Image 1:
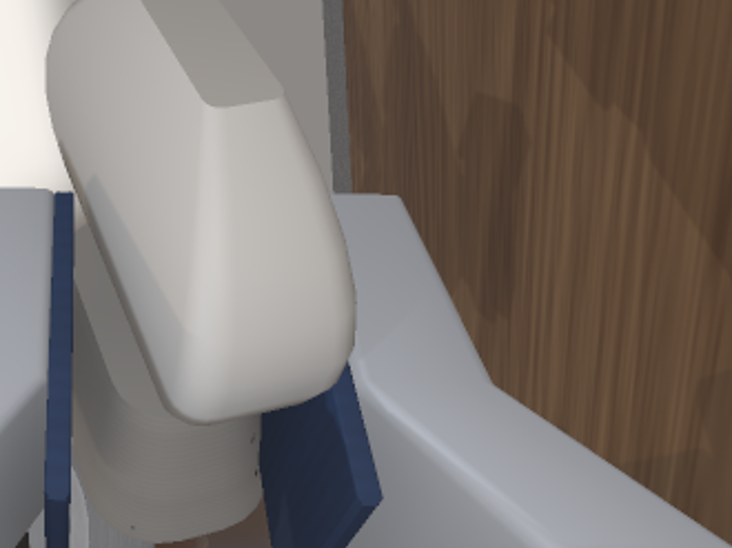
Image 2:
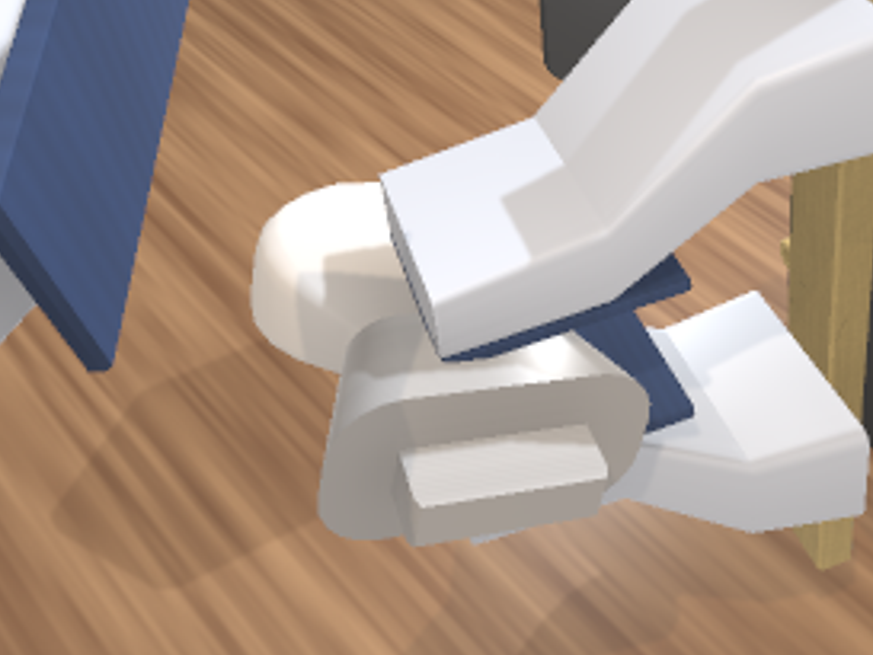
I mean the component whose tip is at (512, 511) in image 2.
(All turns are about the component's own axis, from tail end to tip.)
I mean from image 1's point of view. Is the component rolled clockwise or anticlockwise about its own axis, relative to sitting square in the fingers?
Anticlockwise
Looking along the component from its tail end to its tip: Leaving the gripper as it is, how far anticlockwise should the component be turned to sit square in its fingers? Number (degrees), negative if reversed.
-16
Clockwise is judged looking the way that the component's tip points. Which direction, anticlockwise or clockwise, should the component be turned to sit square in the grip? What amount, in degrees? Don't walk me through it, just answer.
Clockwise, 16 degrees
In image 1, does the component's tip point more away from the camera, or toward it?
Away
